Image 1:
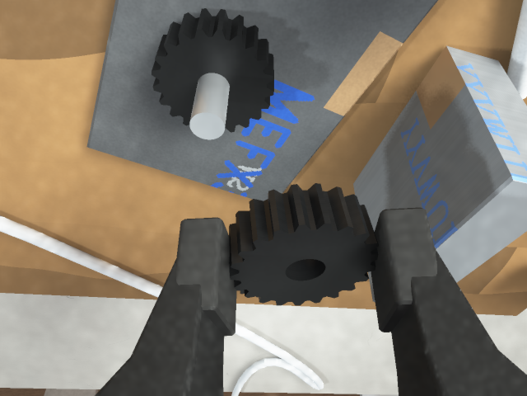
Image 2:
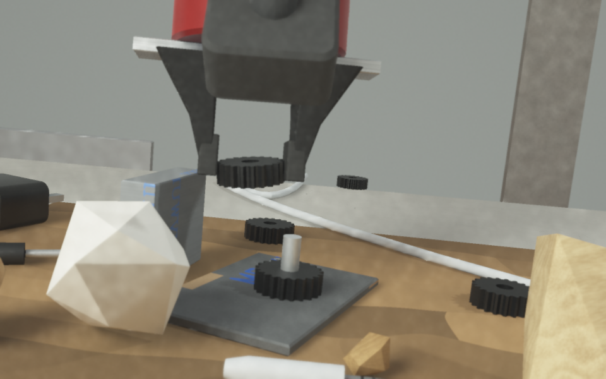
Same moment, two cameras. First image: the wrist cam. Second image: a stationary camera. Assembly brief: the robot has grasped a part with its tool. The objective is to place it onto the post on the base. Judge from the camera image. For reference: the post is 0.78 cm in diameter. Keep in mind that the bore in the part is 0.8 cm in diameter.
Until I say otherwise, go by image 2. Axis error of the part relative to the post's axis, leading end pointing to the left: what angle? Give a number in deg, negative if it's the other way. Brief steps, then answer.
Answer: Leading end at (250, 182)
10 mm back along its center line: (250, 159)
If it were straight, that would be at (252, 159)
The difference has a component of 2.5 px to the left
At about 2.28 px/mm, that's 2.5 / 2.28 = 1.1 mm
Its rear end leans asin(1.1 / 10) = 6° that way, so its leading end points to the right
Final answer: -6
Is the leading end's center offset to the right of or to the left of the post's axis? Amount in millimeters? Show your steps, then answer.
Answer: Leading end at (250, 182), post at (292, 236)
Gap along the axis ≈ 20.0 mm
Pushed straight on, it lands at (247, 226)
Its miss has a component of 45.9 px to the left
Scale that way ≈ 2.28 px/mm
Offset = 45.9 / 2.28 = 20.1 mm
Final answer: 20.1 mm left
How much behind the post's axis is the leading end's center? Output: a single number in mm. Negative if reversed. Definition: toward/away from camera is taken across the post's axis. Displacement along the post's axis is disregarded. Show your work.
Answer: Image 2: leading end at (250, 182), post at (292, 236)
Image 1: leading end at (298, 231), post at (207, 126)
Let g be the gap along the axis, d the offset away from image 2's camera, and s the offset to the right in image 2
s ≈ -20.1 mm
In image 2 it looks 22.0 mm out along the axis: 0.97 g + 0.23 d + 0.01 s = 22.0
In image 1 it looks 18.4 mm out along the axis: 0.66 g + 0.73 d + 0.17 s = 18.4
Solving: g = 20.1 mm, d = 11.7 mm
Final answer: 11.7
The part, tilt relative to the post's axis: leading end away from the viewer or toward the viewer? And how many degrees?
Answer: 2° away
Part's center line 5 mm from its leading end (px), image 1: (301, 251)
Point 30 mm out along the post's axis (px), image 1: (189, 239)
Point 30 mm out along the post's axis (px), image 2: (298, 167)
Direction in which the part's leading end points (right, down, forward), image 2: [0.02, 0.98, 0.20]
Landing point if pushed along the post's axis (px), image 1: (295, 164)
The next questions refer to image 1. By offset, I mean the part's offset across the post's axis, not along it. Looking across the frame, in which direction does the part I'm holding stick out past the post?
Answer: To the right.
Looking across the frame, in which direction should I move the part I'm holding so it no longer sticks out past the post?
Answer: To the left.
